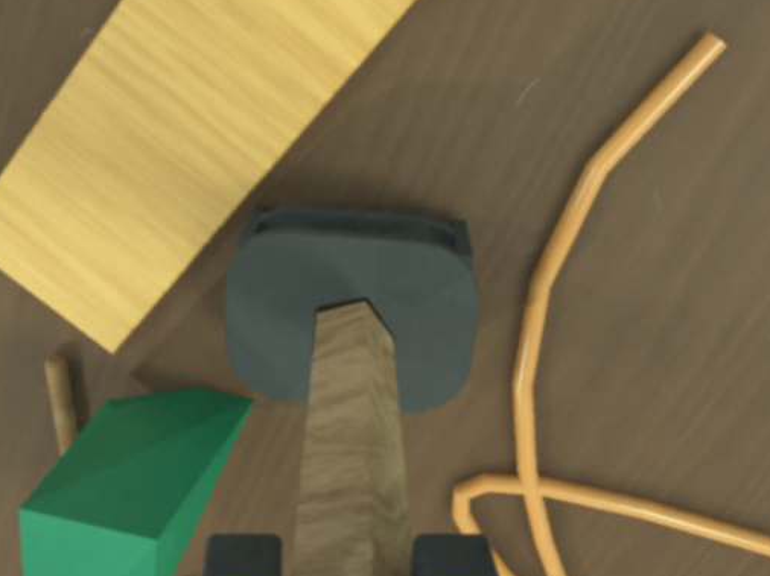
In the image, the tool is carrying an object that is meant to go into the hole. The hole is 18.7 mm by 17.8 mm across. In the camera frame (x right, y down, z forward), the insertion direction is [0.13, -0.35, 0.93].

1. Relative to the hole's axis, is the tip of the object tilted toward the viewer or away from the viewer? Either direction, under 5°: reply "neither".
neither
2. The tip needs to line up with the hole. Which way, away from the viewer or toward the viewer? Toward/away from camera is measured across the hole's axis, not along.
away
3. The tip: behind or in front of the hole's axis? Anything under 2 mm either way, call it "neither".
in front
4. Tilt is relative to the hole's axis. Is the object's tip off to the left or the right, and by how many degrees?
The left, 3°
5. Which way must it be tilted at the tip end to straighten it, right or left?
right
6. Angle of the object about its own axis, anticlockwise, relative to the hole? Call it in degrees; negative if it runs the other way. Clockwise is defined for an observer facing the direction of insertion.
2
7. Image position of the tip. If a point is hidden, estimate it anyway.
(350, 334)
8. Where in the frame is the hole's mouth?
(349, 334)
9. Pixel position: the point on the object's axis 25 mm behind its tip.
(349, 402)
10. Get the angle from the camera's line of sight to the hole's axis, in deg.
29°
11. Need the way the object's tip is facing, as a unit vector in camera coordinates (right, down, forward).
[0.08, -0.34, 0.94]
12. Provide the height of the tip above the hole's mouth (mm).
8.9 mm
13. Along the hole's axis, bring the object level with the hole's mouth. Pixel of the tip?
(353, 314)
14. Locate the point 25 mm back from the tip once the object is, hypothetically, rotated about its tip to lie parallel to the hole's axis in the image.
(342, 404)
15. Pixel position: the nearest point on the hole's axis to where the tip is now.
(347, 355)
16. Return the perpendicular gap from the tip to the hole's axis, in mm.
4.8 mm
